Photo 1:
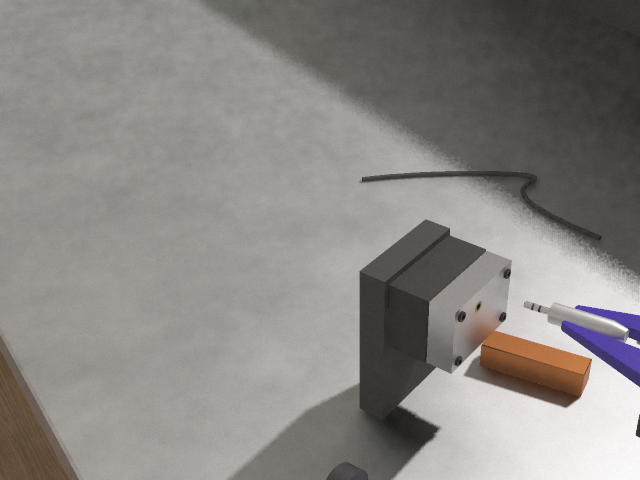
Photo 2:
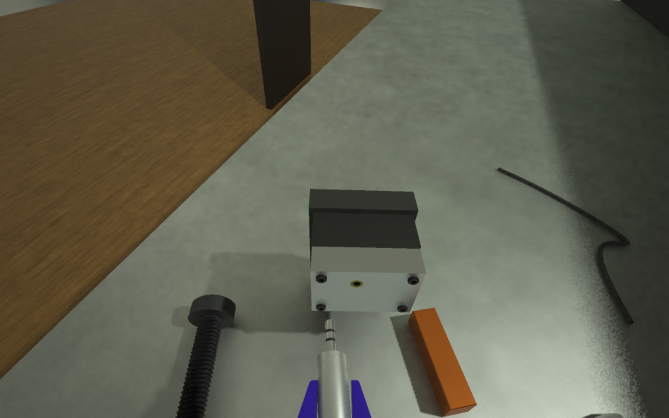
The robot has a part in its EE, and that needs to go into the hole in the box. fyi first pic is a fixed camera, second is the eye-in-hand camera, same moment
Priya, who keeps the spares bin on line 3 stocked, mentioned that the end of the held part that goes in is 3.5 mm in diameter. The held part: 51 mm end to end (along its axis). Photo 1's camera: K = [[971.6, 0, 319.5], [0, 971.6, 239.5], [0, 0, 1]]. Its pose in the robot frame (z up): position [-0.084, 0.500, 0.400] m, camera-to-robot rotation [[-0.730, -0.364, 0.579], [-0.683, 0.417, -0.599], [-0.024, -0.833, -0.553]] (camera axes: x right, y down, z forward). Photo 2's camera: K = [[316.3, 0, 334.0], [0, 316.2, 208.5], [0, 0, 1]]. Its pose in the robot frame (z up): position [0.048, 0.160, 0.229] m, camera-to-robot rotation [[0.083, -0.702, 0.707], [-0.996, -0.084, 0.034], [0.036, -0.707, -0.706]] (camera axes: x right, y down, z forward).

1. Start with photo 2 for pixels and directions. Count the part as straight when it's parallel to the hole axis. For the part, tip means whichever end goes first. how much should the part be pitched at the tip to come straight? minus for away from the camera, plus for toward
+3°

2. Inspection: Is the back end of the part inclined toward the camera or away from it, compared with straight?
The back end is inclined 3° toward the camera.

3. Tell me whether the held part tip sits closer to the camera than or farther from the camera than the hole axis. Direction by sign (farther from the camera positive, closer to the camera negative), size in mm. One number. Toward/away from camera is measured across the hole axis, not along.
-26.4

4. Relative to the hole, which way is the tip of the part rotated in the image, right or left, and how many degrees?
Left, 4 degrees

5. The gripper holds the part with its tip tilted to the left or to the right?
The tip is tilted to the left.
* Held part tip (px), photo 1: [524, 304]
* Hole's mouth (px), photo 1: [478, 306]
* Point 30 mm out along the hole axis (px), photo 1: [529, 328]
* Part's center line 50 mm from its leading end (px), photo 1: [625, 335]
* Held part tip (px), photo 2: [329, 320]
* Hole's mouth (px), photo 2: [356, 283]
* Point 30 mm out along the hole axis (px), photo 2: [360, 341]
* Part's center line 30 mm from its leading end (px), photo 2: [333, 407]
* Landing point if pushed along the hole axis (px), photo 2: [330, 253]
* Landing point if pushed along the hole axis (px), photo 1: [466, 280]
